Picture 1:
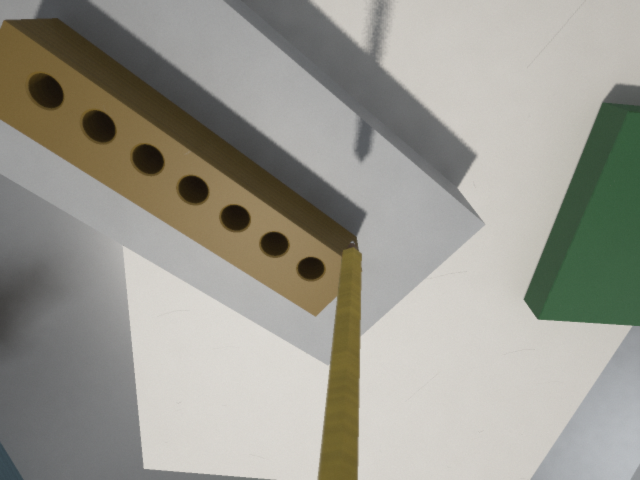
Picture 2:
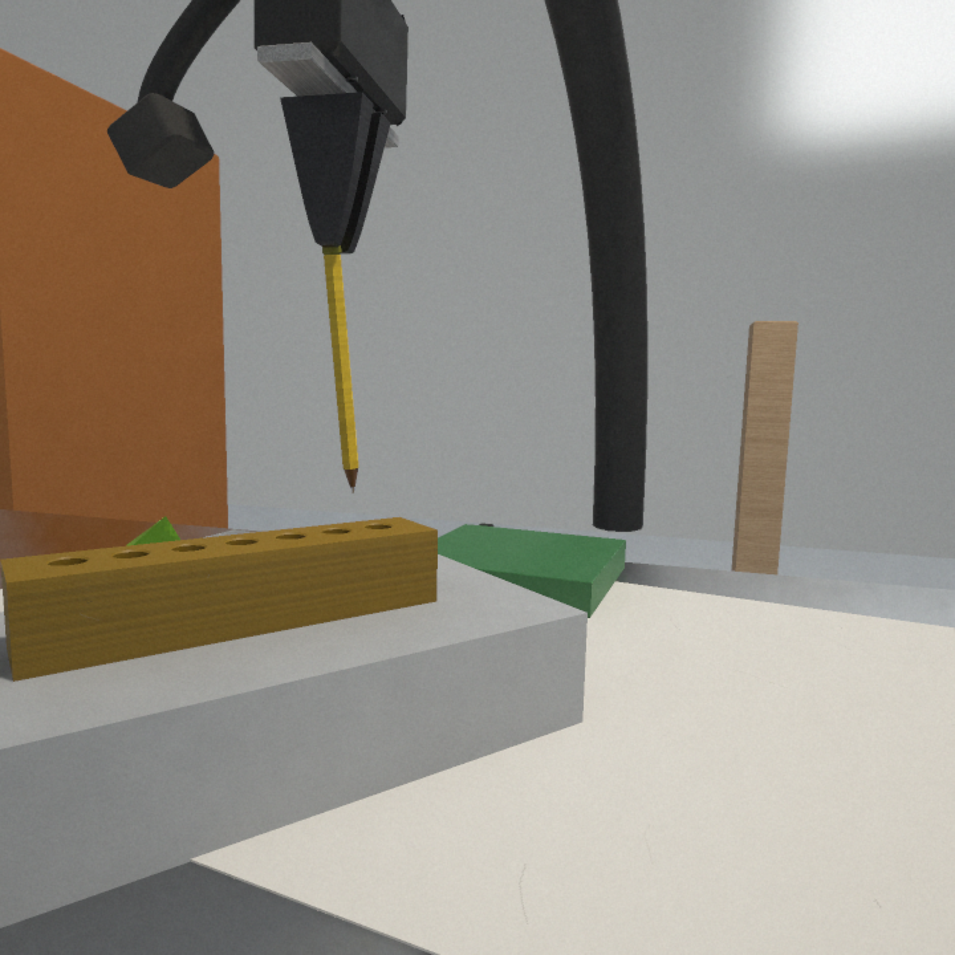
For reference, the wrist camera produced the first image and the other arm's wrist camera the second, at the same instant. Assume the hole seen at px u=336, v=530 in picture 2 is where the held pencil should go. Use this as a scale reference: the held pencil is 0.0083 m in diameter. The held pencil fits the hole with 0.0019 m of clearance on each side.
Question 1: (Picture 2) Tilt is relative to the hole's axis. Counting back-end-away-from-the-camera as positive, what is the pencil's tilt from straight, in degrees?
-4 degrees

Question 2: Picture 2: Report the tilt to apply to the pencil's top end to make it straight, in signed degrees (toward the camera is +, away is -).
-4°

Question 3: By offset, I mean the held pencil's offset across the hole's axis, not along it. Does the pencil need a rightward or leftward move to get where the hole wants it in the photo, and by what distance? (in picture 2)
Leftward, 8 mm

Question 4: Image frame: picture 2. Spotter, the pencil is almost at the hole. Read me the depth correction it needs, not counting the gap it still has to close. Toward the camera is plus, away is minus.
+33 mm

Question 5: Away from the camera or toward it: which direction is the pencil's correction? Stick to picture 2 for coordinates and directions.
Toward the camera.

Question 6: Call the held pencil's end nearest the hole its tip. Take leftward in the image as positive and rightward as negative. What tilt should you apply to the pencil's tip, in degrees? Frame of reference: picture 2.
5°

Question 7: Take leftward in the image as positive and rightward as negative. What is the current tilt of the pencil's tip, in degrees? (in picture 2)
-5°
